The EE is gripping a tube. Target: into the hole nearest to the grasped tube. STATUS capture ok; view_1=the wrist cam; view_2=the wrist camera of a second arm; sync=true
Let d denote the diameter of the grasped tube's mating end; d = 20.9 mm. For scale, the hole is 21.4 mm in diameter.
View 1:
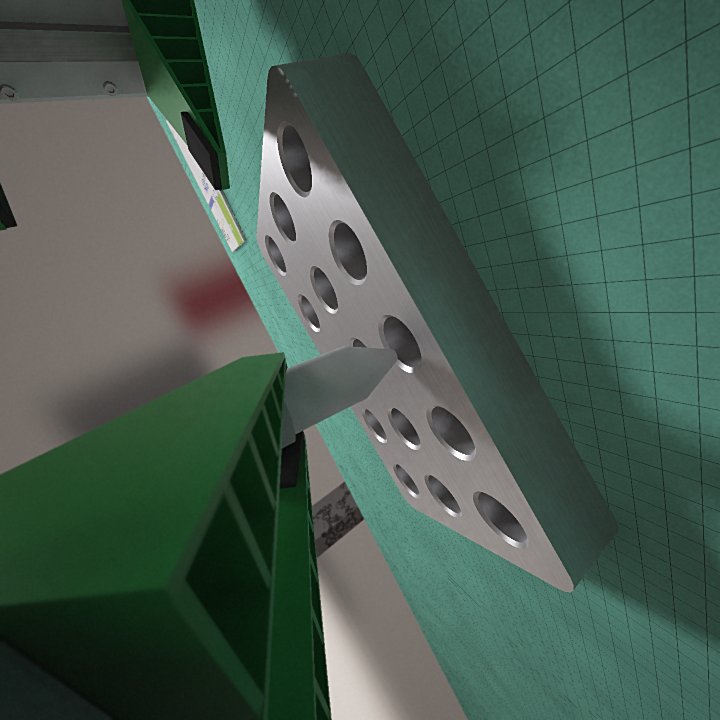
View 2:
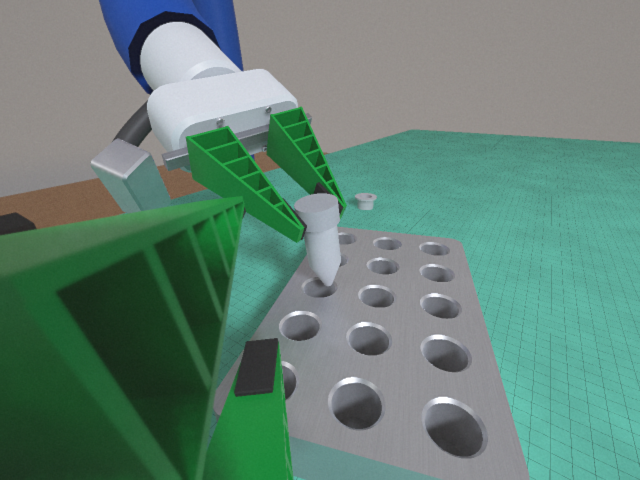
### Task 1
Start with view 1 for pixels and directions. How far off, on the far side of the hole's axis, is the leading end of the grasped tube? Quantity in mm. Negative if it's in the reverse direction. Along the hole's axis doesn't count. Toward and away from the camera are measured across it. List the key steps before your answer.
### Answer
View 1: tip at (393, 355), hole at (398, 344)
View 2: tip at (328, 283), hole at (319, 286)
Let g be the gap along the axis, d the offset away from view 1's camera, and s the offset downward in view 1
s ≈ 2.5 mm
In view 1 it looks 4.0 mm out along the axis: 0.88 g + 0.47 d - 0.01 s = 4.0
In view 2 it looks 6.0 mm across the axis (right is positive): 0.98 d + 0.22 s = 6.0
Solving: g = 1.6 mm, d = 5.6 mm
Answer: 5.6
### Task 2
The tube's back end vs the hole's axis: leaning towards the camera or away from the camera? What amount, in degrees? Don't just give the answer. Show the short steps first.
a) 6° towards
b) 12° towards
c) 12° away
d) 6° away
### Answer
Tip at (393, 355)
30 mm back along its center line: (325, 385)
If it were straight, that would be at (328, 395)
The difference has a component of 2.0 px towards the camera
At about 0.67 px/mm, that's 2.0 / 0.67 = 3.0 mm
Its back end leans asin(3.0 / 30) = 6° that way, so its tip points away from the camera
Answer: a
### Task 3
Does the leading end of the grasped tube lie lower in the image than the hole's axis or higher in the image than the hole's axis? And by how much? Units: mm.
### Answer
2.5 mm lower
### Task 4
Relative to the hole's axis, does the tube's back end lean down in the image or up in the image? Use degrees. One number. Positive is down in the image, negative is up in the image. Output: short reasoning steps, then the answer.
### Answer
Tip at (393, 355)
30 mm back along its center line: (325, 385)
If it were straight, that would be at (328, 395)
The difference has a component of 10.0 px up in the image
At about 2.85 px/mm, that's 10.0 / 2.85 = 3.5 mm
Its back end leans asin(3.5 / 30) = 7° that way, so its tip points down in the image
Answer: -7
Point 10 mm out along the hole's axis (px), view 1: (377, 357)
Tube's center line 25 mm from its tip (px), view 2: (323, 253)
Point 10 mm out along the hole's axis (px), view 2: (319, 274)
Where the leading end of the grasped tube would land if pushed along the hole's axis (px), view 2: (328, 285)
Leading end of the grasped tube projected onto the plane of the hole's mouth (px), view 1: (396, 353)
